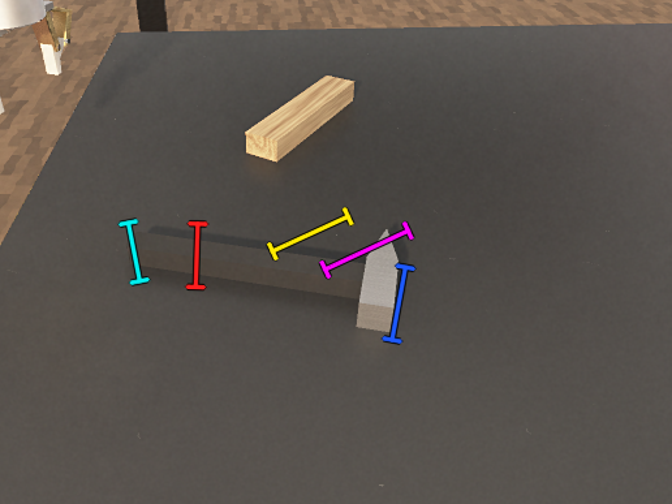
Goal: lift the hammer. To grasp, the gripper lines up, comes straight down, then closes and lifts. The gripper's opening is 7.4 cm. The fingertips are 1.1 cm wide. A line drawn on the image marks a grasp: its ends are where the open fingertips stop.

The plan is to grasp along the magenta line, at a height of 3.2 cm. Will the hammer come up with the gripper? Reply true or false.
false
